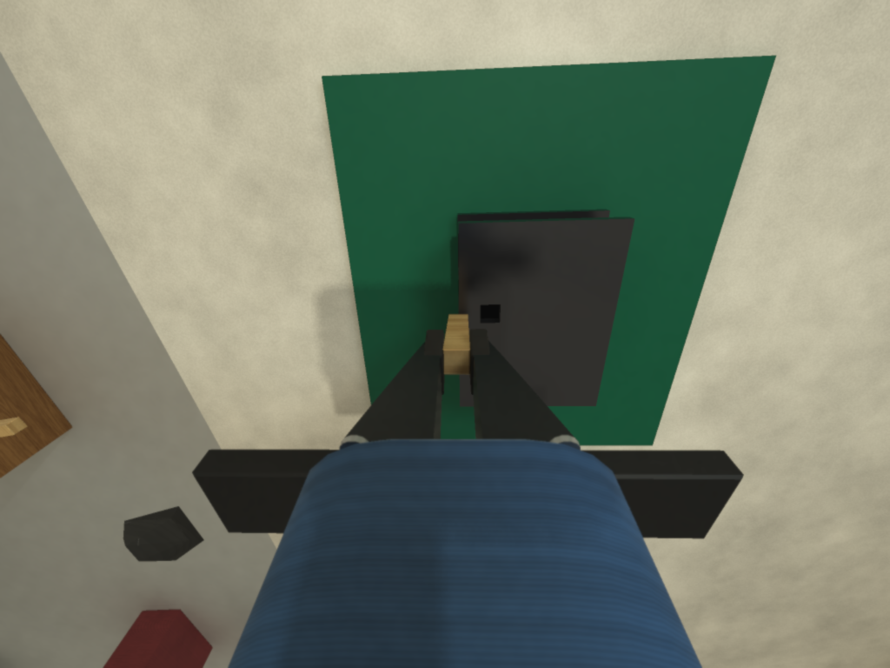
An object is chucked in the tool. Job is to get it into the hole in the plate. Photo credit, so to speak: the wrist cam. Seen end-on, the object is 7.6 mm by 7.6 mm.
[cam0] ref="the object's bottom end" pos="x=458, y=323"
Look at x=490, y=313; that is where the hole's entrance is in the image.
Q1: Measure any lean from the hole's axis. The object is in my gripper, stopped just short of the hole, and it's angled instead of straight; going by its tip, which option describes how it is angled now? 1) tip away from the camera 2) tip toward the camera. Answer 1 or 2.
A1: 1
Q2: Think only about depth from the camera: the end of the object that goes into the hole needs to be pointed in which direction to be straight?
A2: Toward the camera
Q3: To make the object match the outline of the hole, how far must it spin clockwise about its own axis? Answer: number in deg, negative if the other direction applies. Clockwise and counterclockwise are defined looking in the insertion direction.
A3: 0
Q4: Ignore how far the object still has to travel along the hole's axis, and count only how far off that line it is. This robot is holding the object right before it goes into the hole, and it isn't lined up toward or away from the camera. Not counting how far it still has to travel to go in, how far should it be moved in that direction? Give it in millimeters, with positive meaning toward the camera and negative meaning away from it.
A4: +1.4 mm
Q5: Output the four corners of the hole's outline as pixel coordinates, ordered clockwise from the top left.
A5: x=480, y=304, x=500, y=304, x=499, y=322, x=480, y=323
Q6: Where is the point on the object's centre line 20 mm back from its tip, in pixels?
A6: x=457, y=337
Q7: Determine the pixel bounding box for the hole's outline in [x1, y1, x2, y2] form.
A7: [480, 304, 500, 323]
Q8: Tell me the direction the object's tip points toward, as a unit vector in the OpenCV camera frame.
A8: [0.06, -0.26, 0.96]
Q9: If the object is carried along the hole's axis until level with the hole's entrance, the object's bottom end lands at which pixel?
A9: x=458, y=321
